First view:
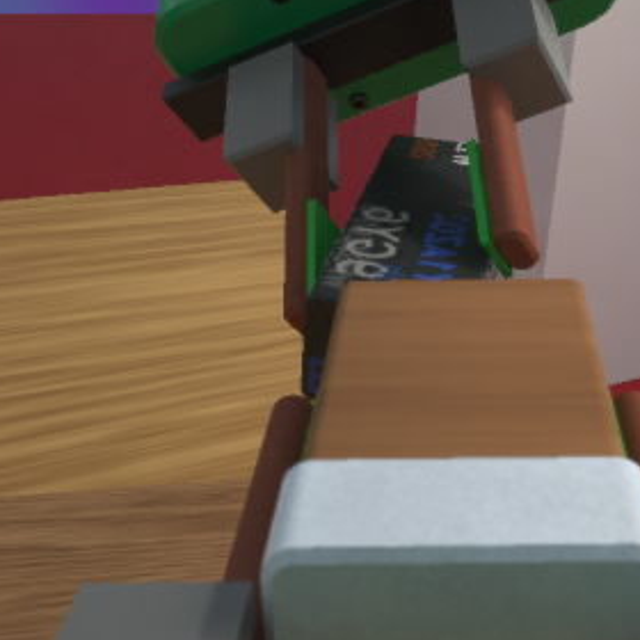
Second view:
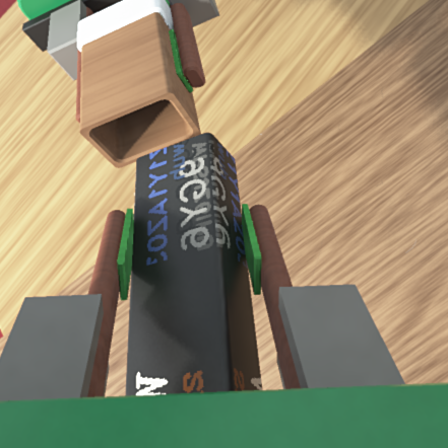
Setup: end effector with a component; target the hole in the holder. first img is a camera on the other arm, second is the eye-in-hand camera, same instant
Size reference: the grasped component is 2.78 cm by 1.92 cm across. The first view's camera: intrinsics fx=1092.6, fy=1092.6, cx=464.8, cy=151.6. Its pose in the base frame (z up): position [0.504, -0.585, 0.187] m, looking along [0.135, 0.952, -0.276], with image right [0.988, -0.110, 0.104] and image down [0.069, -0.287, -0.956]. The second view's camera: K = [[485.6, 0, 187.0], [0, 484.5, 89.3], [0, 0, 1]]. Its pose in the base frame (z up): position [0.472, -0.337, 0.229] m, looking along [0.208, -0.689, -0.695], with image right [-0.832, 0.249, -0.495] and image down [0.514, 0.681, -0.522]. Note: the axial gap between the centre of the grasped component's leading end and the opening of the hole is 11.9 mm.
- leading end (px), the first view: (388, 360)
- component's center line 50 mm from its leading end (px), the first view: (431, 230)
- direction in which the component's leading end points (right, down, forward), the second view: [-0.03, -0.73, 0.68]
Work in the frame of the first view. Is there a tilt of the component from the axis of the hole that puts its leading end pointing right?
no
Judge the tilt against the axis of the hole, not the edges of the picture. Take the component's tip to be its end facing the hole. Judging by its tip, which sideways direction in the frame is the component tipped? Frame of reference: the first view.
Left
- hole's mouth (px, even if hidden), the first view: (462, 360)
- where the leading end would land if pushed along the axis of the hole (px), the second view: (181, 131)
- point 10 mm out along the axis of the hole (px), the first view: (462, 327)
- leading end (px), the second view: (185, 159)
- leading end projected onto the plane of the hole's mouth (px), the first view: (384, 401)
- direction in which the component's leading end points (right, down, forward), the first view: [-0.11, 0.34, -0.94]
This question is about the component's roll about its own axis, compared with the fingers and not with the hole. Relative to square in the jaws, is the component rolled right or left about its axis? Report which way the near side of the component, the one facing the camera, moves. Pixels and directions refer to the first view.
right
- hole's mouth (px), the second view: (142, 133)
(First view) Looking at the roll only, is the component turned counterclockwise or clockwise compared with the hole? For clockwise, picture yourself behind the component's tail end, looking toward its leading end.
counterclockwise
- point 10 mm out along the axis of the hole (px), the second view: (144, 156)
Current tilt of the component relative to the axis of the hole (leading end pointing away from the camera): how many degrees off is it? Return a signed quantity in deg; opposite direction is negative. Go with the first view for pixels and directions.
+1.1
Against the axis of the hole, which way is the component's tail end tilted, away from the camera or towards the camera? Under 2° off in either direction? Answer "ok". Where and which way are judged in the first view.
ok
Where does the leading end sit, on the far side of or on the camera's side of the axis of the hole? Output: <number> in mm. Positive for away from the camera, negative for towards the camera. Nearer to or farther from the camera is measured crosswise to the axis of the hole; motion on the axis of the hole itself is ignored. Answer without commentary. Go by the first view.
+7
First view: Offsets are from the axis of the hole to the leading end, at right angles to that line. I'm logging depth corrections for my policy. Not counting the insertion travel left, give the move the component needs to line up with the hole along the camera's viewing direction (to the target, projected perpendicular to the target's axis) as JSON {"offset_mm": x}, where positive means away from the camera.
{"offset_mm": -7}
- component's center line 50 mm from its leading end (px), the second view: (191, 320)
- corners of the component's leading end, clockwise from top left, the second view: (135, 158), (209, 131), (235, 160), (165, 184)
